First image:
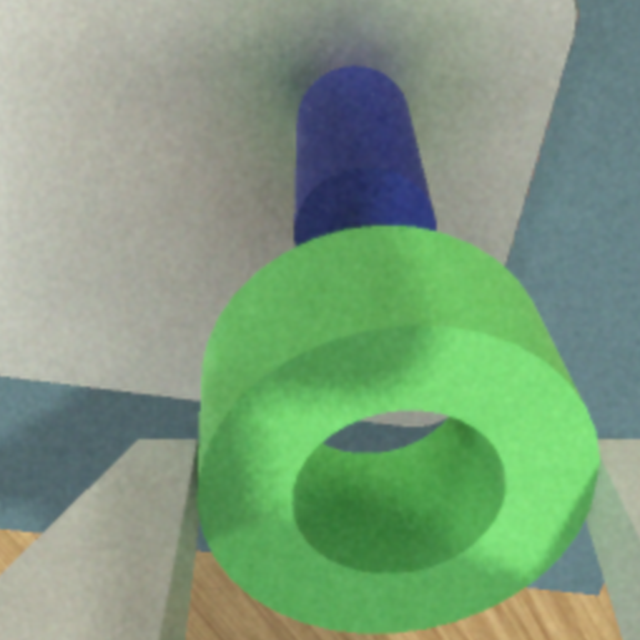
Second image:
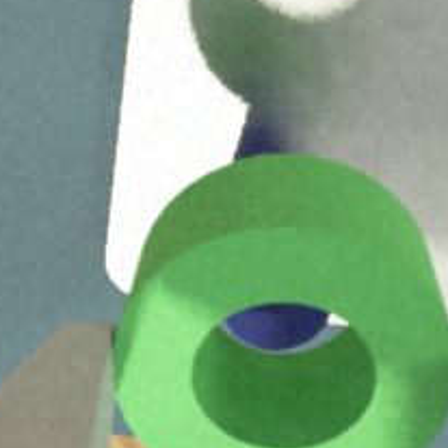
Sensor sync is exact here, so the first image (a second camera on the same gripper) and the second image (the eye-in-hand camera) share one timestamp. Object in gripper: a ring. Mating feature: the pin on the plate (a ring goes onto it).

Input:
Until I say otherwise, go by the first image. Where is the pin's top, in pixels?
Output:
(365, 235)
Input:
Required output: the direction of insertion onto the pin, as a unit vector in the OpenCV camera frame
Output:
[0.00, -0.56, 0.83]
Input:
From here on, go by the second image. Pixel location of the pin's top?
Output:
(277, 305)
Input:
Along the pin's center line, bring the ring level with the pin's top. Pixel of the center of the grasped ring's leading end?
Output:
(275, 239)
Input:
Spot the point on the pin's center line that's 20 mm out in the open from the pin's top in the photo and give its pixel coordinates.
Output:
(287, 388)
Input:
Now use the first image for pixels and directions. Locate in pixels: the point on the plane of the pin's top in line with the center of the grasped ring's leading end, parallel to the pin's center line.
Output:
(368, 319)
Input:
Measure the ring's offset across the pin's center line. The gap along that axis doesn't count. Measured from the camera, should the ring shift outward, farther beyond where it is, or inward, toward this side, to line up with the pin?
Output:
Inward
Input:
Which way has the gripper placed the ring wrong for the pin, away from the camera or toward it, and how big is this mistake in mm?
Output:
Away from the camera, 11.3 mm.
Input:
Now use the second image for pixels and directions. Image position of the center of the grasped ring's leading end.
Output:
(282, 289)
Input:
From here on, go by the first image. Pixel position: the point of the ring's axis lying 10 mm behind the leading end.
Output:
(386, 436)
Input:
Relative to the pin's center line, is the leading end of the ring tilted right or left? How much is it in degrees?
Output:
4° left
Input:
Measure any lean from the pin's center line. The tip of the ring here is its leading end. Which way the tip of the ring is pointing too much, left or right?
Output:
It points too much to the left.
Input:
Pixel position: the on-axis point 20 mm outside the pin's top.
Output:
(374, 324)
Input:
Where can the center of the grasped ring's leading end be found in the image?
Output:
(374, 381)
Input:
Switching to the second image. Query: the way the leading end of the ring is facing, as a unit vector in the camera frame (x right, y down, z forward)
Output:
[0.07, -0.50, 0.86]
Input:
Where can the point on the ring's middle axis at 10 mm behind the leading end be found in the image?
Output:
(282, 332)
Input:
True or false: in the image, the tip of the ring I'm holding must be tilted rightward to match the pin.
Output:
False
